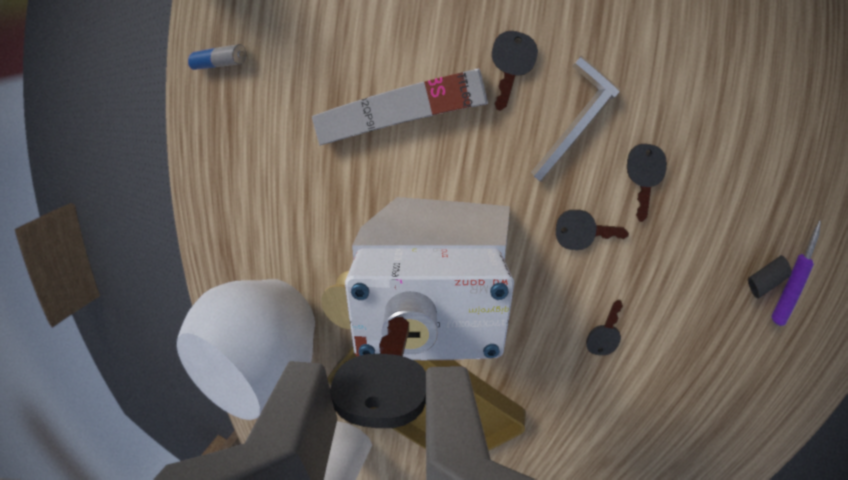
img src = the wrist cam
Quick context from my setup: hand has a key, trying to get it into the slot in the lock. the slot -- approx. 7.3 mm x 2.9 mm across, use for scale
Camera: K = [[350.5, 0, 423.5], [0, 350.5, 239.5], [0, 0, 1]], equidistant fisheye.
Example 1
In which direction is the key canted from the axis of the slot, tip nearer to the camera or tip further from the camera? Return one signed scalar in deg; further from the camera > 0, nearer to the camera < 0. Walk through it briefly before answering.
Tip at (399, 320)
30 mm back along its center line: (381, 383)
If it were straight, that would be at (393, 389)
The difference has a component of 4.5 px nearer to the camera
At about 2.65 px/mm, that's 4.5 / 2.65 = 1.7 mm
Its rear end leans asin(1.7 / 30) = 3° that way, so its tip points further from the camera
Final answer: 3
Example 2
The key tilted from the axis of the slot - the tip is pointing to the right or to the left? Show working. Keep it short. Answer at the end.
Tip at (399, 320)
30 mm back along its center line: (381, 383)
If it were straight, that would be at (393, 389)
The difference has a component of 12.1 px to the left
At about 4.02 px/mm, that's 12.1 / 4.02 = 3.0 mm
Its rear end leans asin(3.0 / 30) = 6° that way, so its tip points to the right
Final answer: right
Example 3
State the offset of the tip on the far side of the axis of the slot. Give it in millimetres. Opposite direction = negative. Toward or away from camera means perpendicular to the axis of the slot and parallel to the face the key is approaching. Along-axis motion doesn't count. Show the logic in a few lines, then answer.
Tip at (399, 320), slot at (409, 334)
Gap along the axis ≈ 2.2 mm
Pushed straight in, it lands at (400, 316)
Its miss has a component of 17.7 px nearer to the camera
Scale that way ≈ 2.39 px/mm
Offset = 17.7 / 2.39 = 7.4 mm
Final answer: -7.4
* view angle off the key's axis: 34°
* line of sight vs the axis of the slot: 39°
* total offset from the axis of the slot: 8.2 mm
